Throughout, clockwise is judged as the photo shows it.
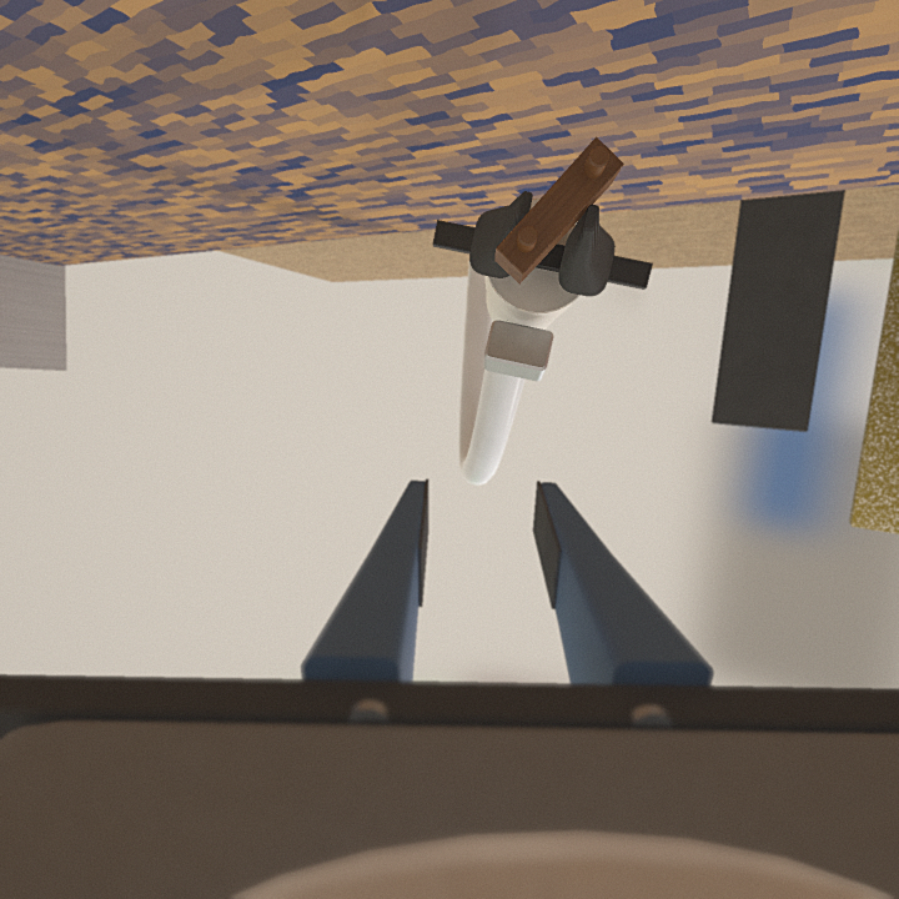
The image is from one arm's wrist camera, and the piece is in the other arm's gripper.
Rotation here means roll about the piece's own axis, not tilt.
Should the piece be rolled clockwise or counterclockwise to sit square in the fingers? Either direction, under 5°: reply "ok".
counterclockwise
